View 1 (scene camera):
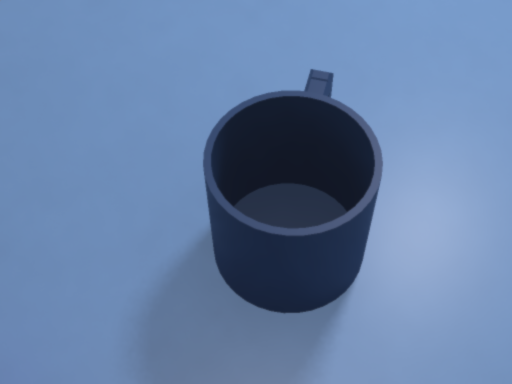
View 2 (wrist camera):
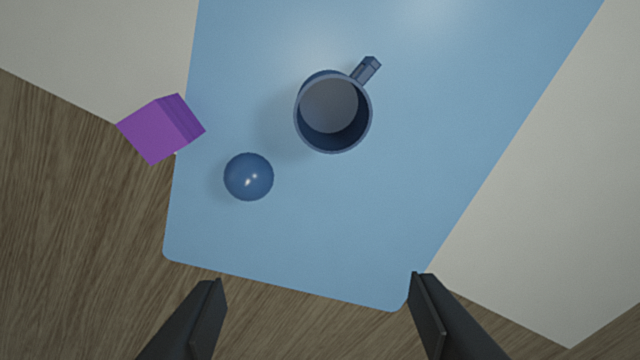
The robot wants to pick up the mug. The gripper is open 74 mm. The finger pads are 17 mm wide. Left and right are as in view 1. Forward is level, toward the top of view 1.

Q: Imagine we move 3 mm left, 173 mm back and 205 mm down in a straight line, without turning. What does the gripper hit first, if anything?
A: Nothing
